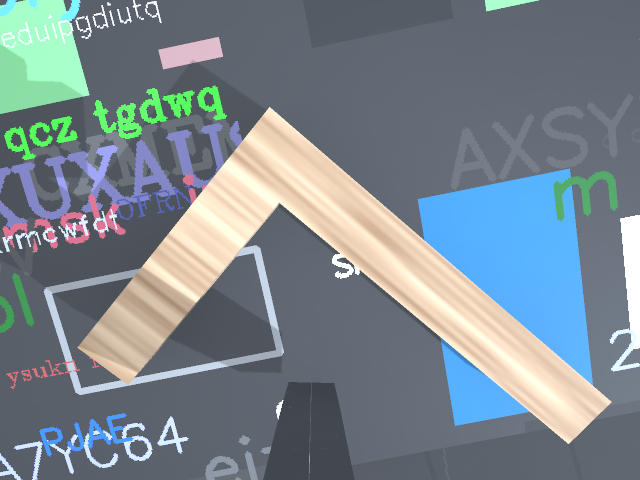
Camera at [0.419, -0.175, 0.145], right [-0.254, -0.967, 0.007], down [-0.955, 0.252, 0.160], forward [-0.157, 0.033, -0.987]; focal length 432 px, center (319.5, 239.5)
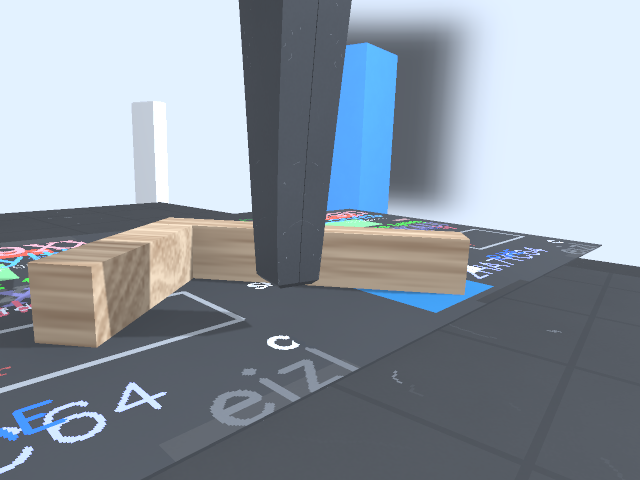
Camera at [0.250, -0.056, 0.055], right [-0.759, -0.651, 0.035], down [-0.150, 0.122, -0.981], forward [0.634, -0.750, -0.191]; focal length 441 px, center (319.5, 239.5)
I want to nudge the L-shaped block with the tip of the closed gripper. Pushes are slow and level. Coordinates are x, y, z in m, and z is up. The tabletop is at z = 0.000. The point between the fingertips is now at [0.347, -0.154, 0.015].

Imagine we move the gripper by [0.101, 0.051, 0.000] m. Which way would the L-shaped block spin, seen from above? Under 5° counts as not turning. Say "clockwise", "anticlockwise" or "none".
clockwise

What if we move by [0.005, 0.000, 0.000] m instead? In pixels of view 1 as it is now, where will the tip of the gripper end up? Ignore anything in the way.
[306, 388]

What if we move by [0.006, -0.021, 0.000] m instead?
[368, 369]
